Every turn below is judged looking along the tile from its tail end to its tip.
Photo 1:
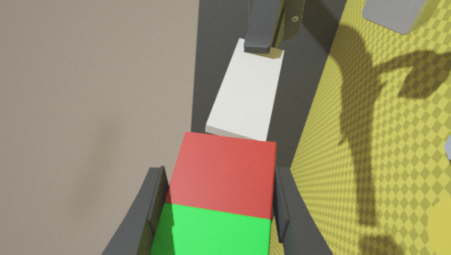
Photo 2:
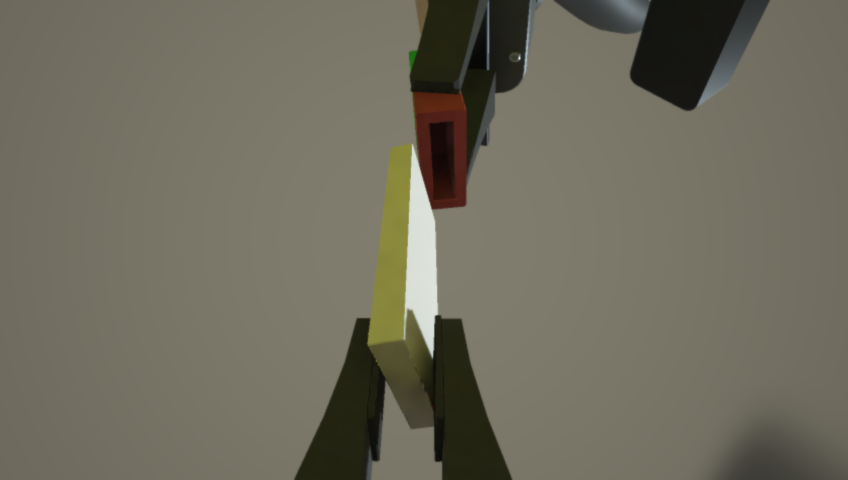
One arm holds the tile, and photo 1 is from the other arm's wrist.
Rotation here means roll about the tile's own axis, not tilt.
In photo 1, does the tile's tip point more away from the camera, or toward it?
Toward
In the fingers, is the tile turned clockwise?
No
